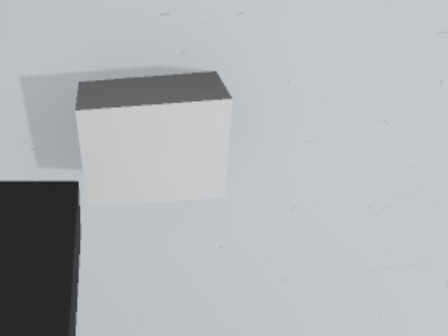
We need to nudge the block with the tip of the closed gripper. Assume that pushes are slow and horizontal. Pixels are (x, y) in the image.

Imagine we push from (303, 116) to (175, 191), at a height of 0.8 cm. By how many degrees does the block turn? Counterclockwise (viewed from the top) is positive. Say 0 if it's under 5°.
-38
